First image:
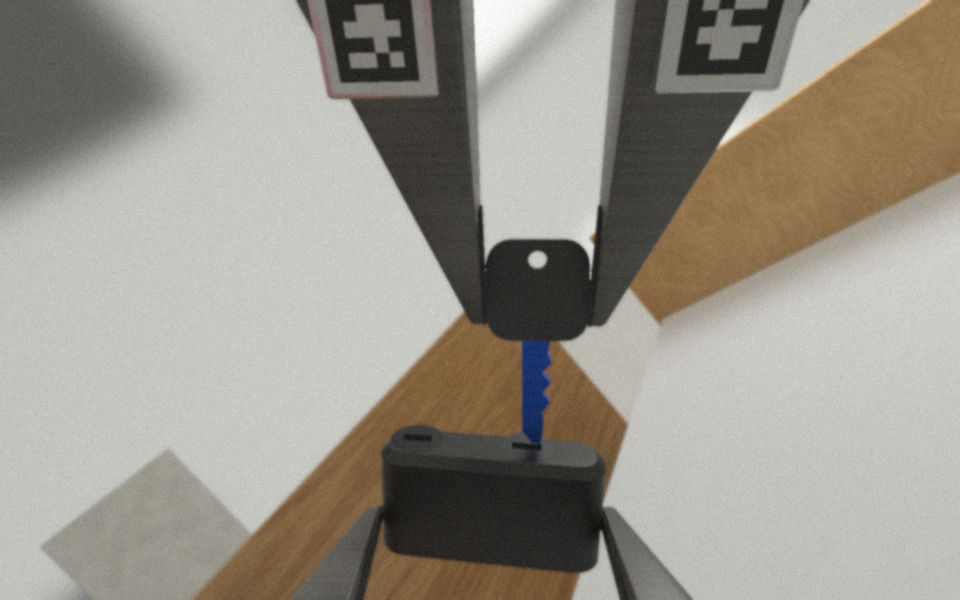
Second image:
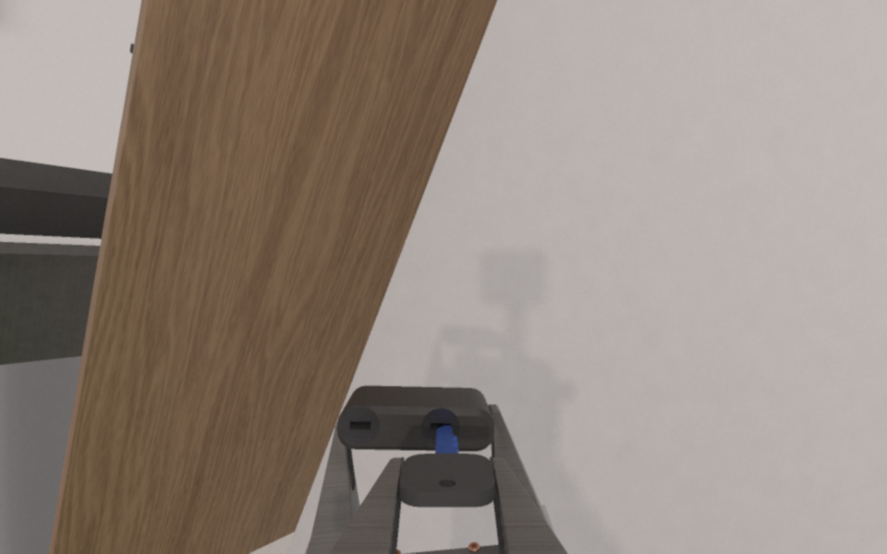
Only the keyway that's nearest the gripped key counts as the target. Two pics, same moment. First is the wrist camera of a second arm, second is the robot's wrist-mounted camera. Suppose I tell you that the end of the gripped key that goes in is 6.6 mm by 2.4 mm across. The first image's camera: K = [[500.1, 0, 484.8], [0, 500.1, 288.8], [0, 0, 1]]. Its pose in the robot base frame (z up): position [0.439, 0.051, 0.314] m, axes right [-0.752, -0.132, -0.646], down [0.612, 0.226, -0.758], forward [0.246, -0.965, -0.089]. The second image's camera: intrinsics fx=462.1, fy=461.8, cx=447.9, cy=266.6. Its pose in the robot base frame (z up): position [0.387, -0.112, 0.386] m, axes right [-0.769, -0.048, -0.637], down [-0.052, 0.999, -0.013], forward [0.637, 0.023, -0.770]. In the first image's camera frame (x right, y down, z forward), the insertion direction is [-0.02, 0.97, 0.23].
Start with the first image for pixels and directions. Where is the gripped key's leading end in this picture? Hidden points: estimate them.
(536, 440)
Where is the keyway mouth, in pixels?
(526, 446)
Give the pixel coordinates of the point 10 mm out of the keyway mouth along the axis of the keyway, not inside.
(528, 407)
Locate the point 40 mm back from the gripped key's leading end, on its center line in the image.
(537, 271)
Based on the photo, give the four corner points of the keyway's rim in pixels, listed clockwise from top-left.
(512, 442), (541, 444), (541, 450), (511, 448)
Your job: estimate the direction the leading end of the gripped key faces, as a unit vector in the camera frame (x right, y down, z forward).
[0.01, 0.98, 0.19]
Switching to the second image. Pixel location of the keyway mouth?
(440, 427)
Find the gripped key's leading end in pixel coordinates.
(447, 429)
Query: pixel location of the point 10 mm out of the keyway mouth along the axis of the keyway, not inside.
(441, 439)
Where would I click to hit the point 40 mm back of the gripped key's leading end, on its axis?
(447, 485)
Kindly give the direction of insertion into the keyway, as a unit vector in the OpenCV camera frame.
[-0.04, -0.02, 1.00]
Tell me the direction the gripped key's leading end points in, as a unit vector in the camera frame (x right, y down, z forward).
[0.00, 0.02, 1.00]
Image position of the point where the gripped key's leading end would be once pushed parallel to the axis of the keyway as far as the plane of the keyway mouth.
(447, 427)
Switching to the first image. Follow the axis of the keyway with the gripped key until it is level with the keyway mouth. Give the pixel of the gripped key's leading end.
(535, 447)
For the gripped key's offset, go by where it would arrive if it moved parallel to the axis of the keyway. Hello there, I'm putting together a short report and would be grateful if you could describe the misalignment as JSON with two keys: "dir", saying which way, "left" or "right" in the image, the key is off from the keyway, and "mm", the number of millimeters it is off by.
{"dir": "right", "mm": 2.1}
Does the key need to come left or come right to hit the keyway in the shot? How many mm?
Left, 2.1 mm
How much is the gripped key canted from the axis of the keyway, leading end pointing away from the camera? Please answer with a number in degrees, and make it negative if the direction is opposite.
-2
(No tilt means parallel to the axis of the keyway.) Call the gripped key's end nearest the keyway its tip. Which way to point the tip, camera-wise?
Away from the camera.
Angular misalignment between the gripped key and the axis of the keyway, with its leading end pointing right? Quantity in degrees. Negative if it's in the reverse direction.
2
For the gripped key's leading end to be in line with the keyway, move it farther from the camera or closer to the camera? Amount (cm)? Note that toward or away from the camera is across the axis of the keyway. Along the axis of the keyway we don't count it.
farther, 0.01 cm
